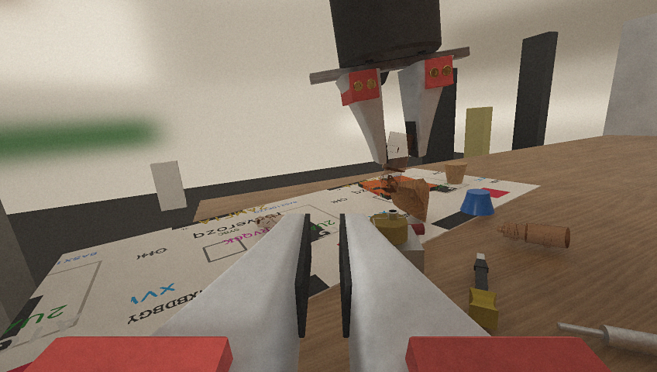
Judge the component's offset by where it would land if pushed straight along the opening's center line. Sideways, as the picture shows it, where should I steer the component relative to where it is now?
Further right
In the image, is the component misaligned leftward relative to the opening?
Yes
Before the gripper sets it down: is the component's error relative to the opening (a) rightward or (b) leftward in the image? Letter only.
b
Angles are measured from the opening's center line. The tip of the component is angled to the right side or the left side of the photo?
It is angled to the left side.
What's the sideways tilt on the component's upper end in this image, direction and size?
Right, 14°
